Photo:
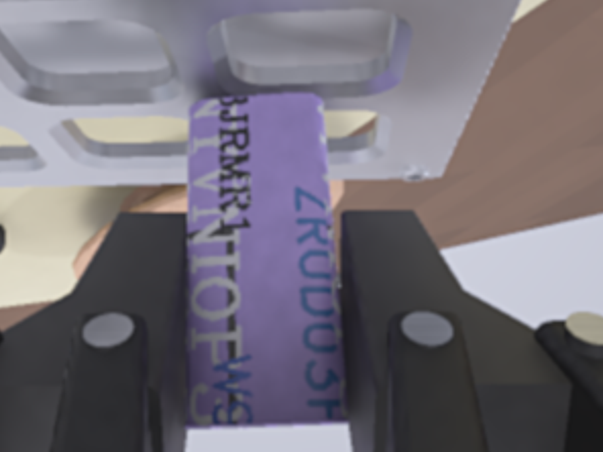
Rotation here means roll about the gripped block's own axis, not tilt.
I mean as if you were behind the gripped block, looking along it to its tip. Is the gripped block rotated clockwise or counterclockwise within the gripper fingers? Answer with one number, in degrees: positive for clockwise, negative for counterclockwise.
-6

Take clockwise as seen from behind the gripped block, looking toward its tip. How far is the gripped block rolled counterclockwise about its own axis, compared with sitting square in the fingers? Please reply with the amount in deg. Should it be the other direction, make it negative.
+6

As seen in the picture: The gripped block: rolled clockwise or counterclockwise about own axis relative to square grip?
Counterclockwise

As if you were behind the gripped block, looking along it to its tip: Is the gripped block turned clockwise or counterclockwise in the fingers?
Counterclockwise
